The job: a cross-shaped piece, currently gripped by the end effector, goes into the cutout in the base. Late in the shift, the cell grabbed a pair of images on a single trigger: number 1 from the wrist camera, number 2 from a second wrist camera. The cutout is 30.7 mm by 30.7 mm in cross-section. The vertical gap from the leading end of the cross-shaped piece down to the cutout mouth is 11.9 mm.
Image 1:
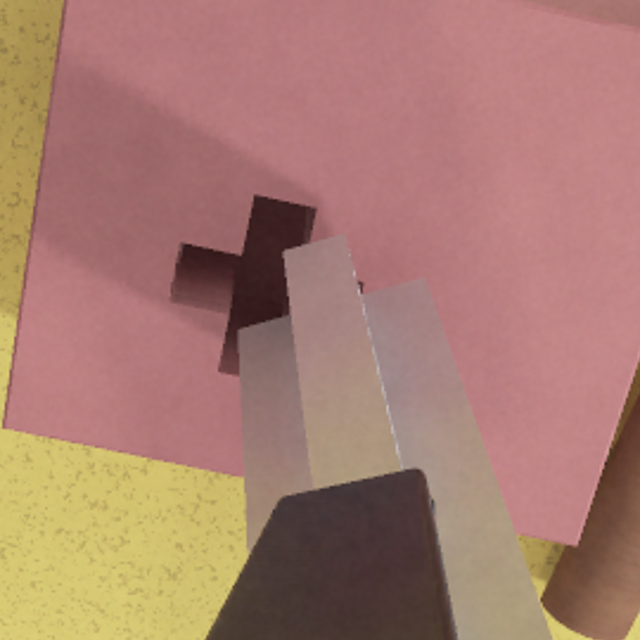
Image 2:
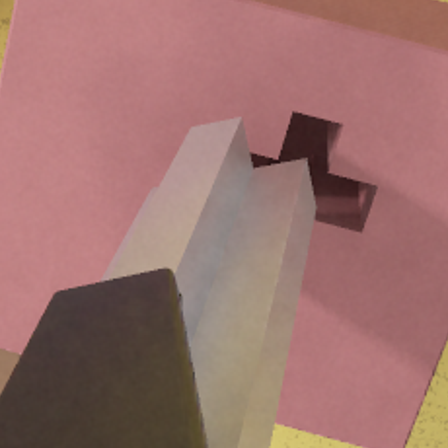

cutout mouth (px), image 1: (266, 292)
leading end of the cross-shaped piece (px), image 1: (338, 329)
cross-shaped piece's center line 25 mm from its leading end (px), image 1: (349, 389)
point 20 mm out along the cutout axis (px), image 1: (262, 332)
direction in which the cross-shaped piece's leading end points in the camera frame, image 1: [-0.04, -0.49, 0.87]
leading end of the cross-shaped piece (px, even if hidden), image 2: (234, 195)
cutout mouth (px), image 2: (295, 190)
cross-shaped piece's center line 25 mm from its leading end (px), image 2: (217, 238)
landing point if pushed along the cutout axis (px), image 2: (237, 176)
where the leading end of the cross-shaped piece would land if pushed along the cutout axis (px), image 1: (337, 305)
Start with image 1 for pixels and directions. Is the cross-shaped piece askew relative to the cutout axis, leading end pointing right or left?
left
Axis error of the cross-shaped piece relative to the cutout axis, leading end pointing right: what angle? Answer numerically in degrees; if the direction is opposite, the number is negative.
-4
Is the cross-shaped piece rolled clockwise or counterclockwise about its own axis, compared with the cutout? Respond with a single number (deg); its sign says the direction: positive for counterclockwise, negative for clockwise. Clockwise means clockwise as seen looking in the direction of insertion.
28
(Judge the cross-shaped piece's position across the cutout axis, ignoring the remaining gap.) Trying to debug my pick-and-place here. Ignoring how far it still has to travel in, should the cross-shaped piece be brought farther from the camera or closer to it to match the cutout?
Closer
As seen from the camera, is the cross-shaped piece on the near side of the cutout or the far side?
far
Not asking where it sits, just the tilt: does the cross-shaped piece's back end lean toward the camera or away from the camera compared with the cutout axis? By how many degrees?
away, 1 degree
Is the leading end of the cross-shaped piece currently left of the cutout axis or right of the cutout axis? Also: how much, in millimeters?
right, 12 mm
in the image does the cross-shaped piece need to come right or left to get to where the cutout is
left
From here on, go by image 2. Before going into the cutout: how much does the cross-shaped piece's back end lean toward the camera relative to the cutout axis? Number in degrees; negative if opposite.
1
